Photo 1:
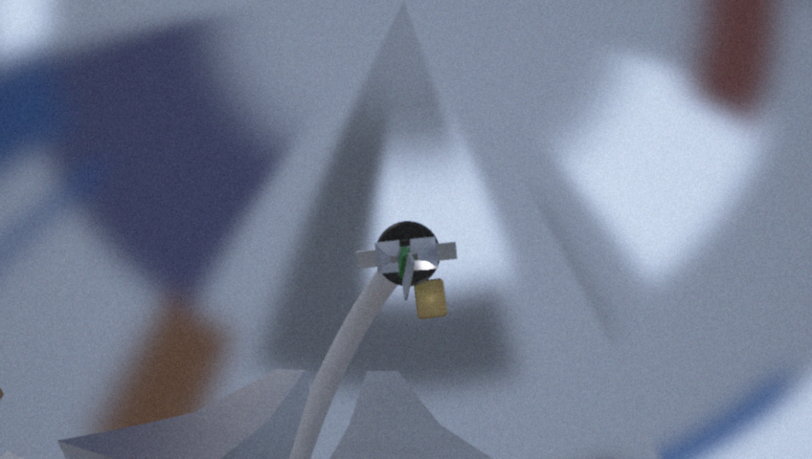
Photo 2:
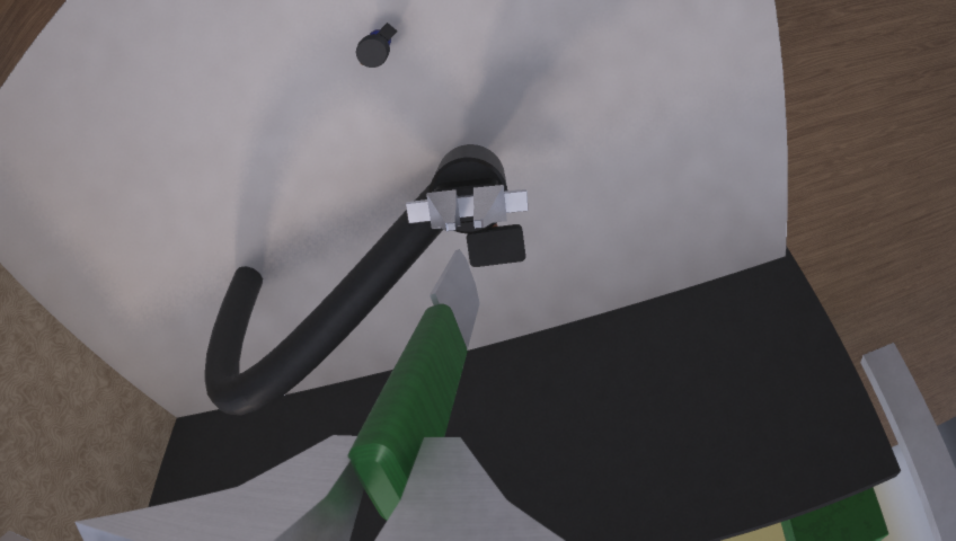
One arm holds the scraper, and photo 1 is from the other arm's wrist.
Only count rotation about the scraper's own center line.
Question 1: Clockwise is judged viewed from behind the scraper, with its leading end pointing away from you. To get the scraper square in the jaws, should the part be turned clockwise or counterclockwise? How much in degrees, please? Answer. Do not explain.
17.2° clockwise
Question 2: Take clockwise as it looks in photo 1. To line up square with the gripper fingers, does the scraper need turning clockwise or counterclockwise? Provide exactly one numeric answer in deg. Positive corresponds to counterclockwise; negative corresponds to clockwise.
17.2
